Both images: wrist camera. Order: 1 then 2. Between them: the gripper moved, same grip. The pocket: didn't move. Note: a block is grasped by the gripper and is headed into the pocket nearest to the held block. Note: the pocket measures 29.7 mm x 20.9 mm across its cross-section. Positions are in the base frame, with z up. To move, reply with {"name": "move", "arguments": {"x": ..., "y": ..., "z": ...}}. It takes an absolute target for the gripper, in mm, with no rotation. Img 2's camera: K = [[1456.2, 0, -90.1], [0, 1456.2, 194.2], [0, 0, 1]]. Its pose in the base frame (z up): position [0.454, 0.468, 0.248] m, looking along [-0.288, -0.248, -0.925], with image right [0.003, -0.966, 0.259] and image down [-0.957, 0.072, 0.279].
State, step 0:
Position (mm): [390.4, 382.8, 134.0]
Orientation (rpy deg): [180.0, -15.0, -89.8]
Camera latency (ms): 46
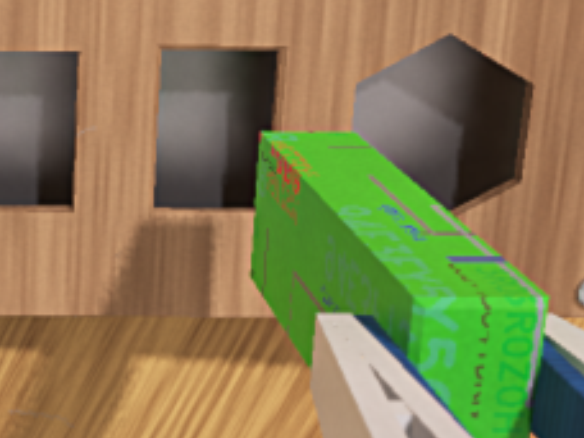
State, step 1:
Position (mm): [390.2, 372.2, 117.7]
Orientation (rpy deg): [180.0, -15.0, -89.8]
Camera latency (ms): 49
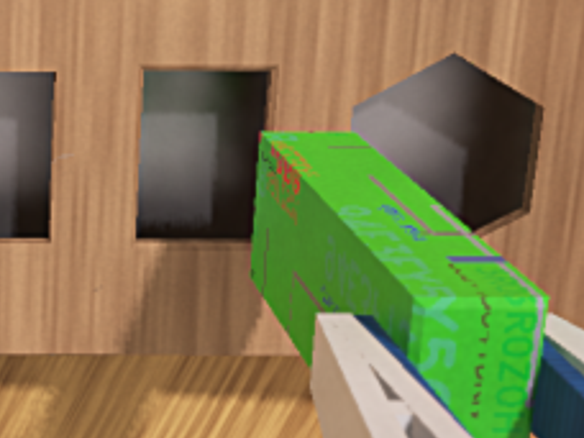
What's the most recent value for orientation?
[180.0, -15.0, -89.8]
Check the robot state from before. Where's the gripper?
[390.2, 372.2, 117.7]
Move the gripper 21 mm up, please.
{"name": "move", "arguments": {"x": 390.2, "y": 372.2, "z": 138.7}}
